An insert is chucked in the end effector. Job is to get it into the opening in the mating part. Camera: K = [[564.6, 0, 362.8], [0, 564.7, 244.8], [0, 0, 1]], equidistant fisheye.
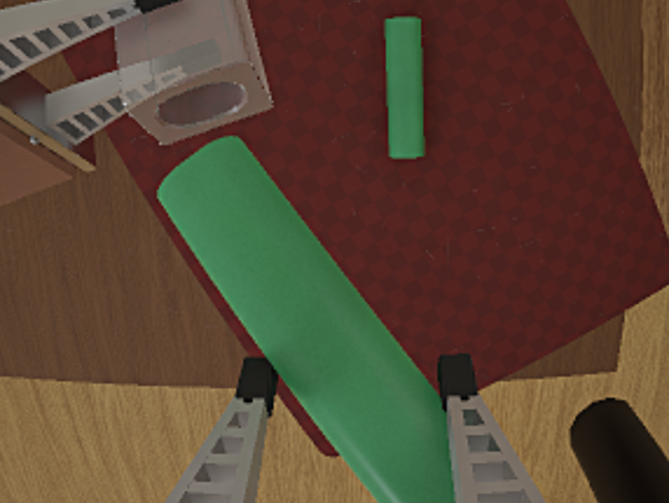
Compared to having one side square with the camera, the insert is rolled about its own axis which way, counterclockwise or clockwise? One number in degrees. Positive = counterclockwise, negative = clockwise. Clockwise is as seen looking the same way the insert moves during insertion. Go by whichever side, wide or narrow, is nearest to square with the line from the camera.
3
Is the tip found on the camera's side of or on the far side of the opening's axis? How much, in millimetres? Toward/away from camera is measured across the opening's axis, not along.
camera's side, 13.1 mm
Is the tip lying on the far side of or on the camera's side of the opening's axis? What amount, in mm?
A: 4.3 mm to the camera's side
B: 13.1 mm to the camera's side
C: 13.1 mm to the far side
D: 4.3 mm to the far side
B
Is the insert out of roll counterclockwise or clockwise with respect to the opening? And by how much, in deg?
clockwise, 3°
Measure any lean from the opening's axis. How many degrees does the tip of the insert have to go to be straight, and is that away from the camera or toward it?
6°, toward the camera
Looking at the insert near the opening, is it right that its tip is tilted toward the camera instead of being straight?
No
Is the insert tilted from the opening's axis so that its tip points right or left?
left
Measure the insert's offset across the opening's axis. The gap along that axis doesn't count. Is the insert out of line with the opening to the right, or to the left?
left
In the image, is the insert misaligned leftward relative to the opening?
Yes
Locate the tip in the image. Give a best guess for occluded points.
(201, 171)
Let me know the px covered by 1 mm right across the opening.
3.1
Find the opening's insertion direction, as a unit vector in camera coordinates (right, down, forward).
[-0.28, -0.94, 0.21]
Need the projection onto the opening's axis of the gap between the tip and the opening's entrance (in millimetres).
27.8 mm
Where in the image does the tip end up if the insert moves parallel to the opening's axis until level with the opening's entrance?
(184, 87)
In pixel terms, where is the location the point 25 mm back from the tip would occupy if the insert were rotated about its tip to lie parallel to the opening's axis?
(220, 256)
